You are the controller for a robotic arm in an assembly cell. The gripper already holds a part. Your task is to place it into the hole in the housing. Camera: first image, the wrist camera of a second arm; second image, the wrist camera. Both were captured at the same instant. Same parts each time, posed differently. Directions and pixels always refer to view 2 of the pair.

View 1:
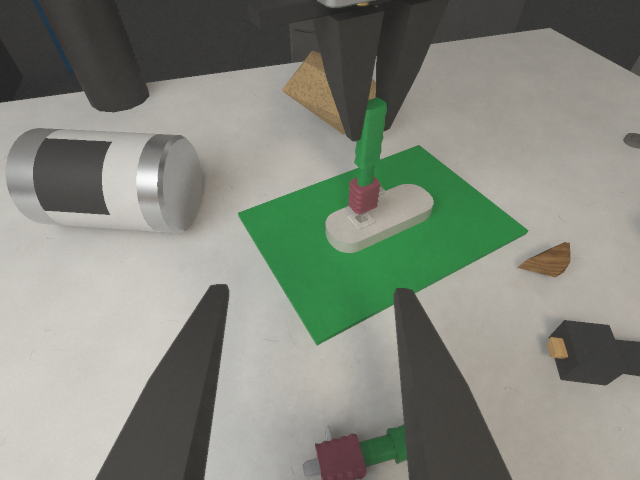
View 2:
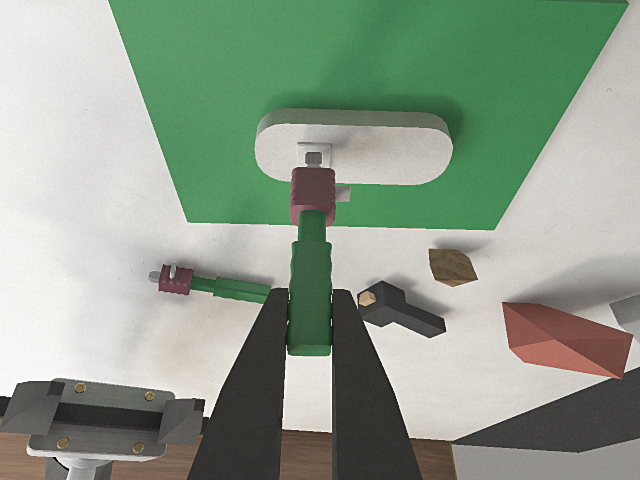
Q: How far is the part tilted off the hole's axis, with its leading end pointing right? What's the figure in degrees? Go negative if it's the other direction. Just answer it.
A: 0
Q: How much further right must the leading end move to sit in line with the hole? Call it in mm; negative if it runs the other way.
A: 0.0
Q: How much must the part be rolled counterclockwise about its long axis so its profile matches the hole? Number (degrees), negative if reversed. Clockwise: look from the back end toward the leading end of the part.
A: 0

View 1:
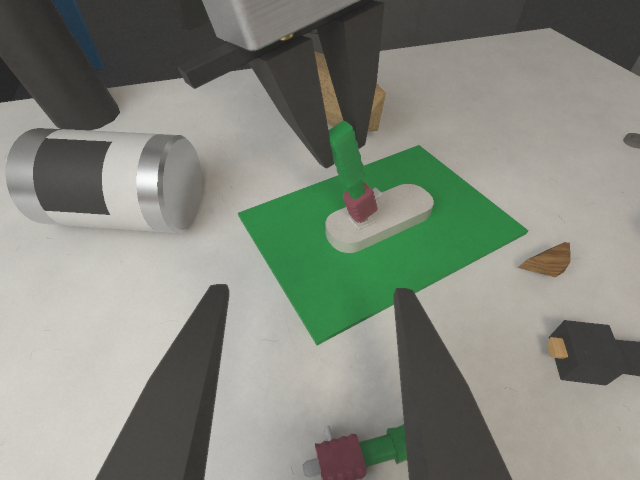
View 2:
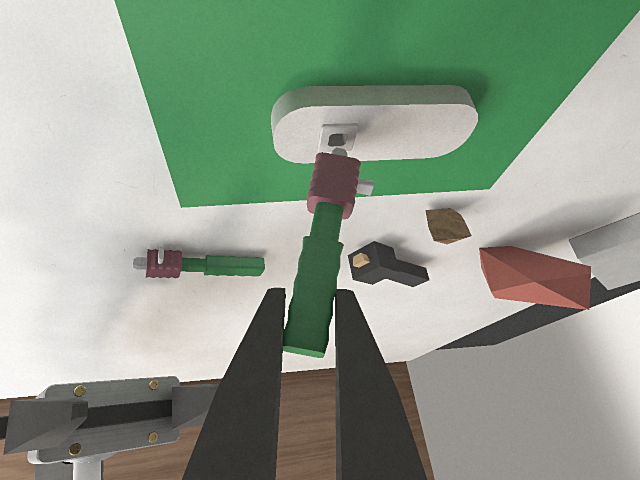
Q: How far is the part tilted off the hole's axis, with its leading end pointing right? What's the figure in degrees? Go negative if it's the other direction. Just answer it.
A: 18
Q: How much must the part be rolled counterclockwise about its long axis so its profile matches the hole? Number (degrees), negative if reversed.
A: -2

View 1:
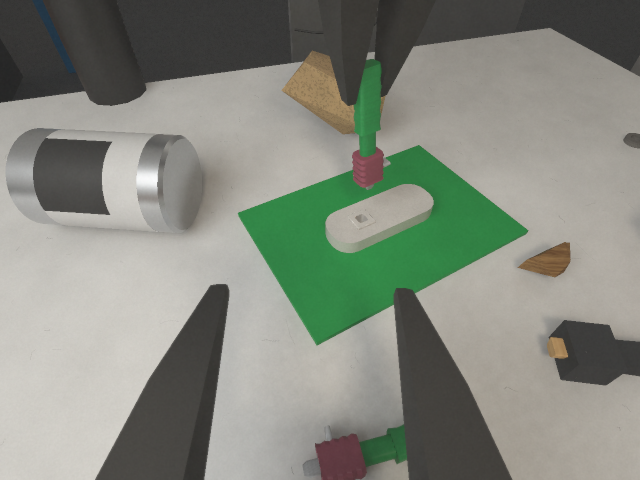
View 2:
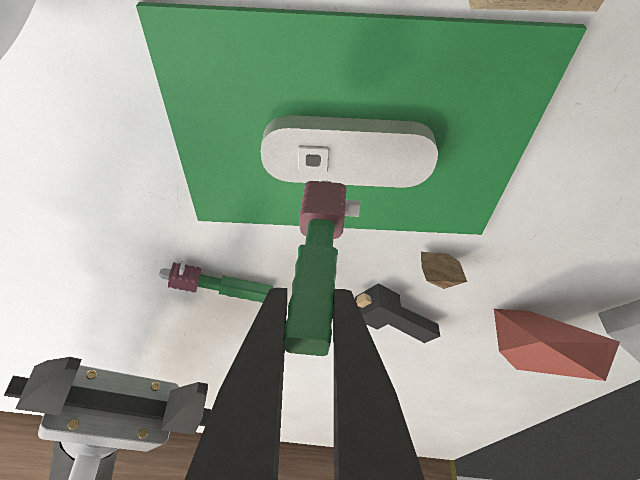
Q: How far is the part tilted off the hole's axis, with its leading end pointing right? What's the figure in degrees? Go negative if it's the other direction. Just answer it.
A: 3
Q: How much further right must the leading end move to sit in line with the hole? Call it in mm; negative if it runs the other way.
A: -5.6
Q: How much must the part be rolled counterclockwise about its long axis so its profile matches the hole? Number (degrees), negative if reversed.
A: 0

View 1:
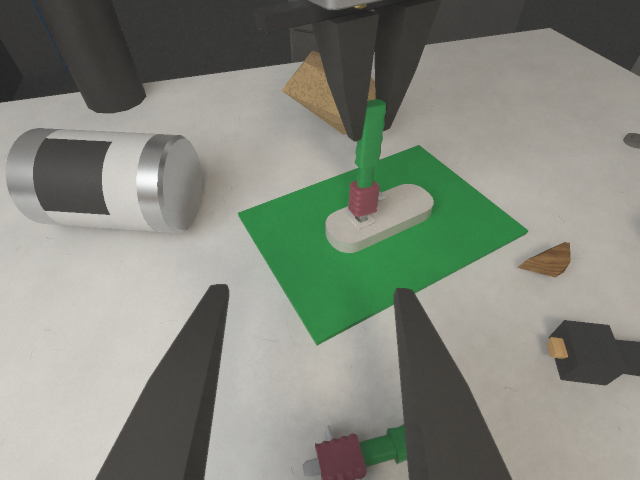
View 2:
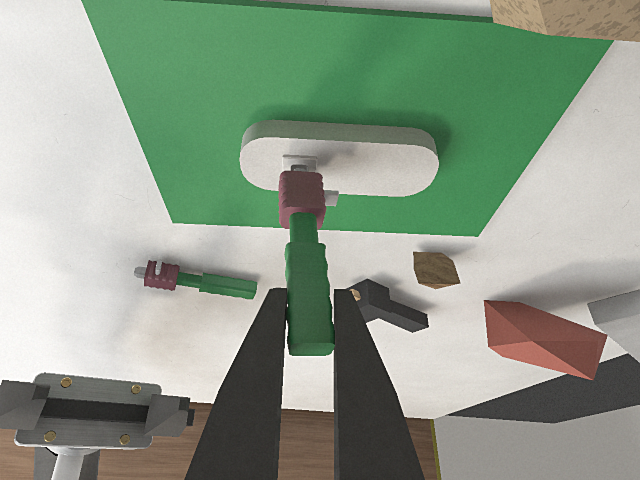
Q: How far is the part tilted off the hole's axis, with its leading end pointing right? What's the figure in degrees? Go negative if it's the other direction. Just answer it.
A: -5
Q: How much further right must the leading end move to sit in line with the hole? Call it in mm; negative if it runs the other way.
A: 0.0
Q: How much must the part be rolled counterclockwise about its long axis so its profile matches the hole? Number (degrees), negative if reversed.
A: 6

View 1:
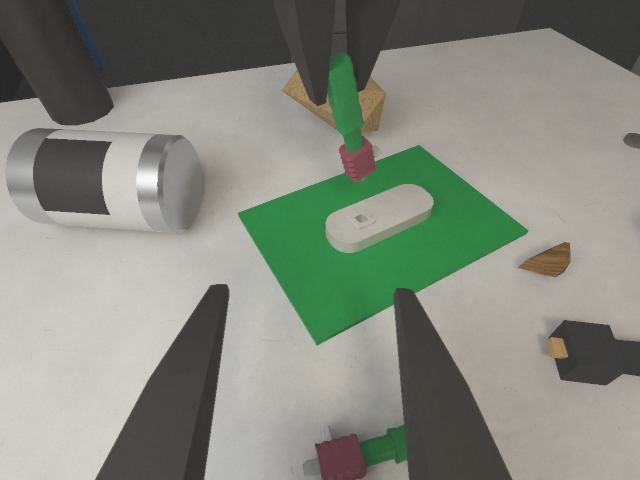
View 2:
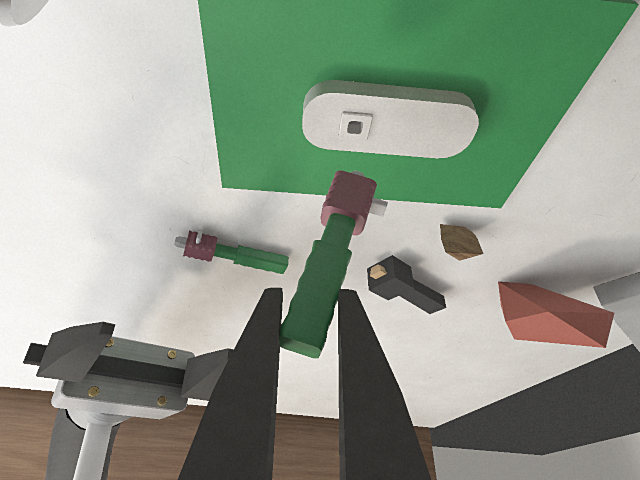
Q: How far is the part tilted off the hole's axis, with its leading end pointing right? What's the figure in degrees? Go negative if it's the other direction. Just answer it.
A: 15
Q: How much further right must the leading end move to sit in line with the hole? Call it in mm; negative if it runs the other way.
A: 0.3
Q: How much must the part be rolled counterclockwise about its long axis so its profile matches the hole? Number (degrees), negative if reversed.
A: 1
